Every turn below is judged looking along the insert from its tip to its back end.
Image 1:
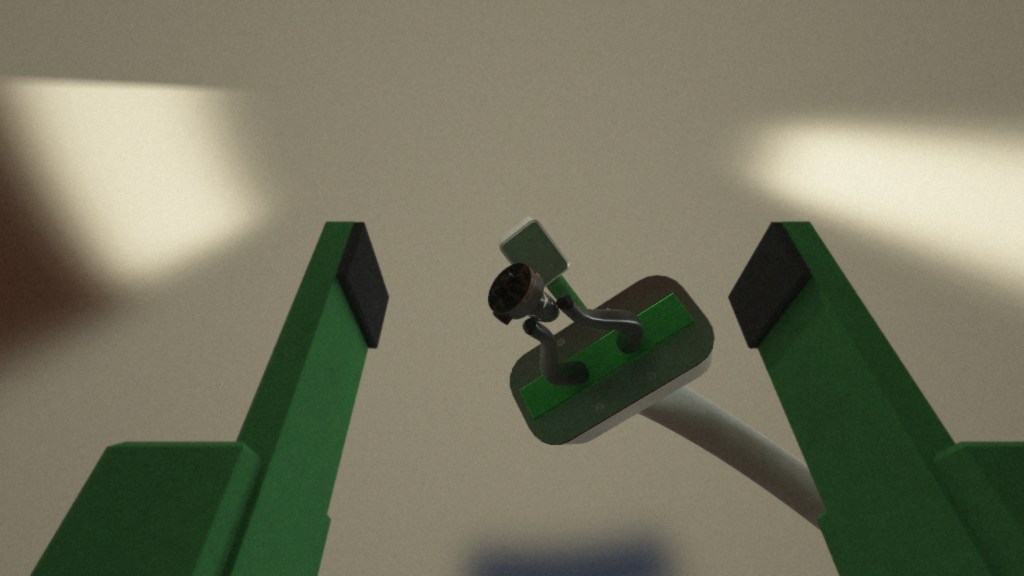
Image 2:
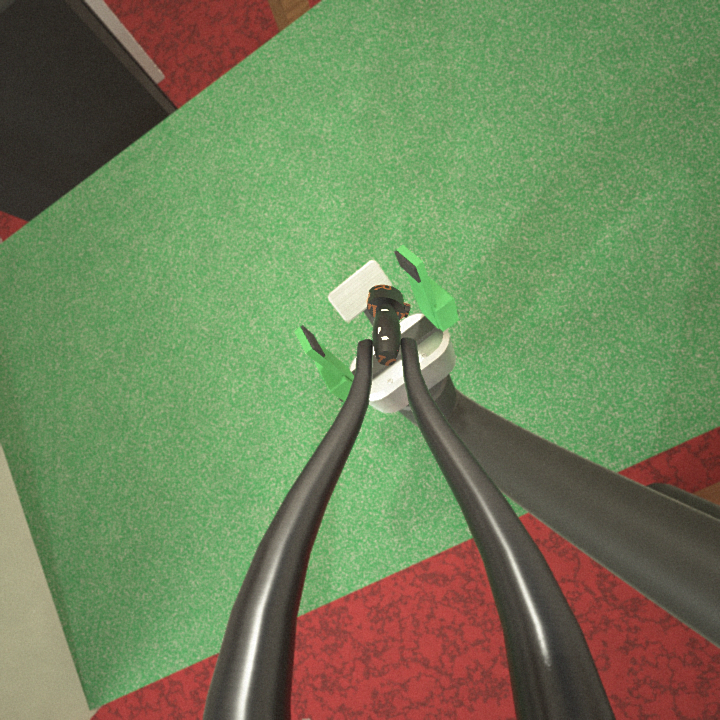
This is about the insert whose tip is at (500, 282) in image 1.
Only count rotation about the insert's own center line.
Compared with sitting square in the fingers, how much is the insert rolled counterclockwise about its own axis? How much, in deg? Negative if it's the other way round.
+20
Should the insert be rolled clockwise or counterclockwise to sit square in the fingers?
Clockwise
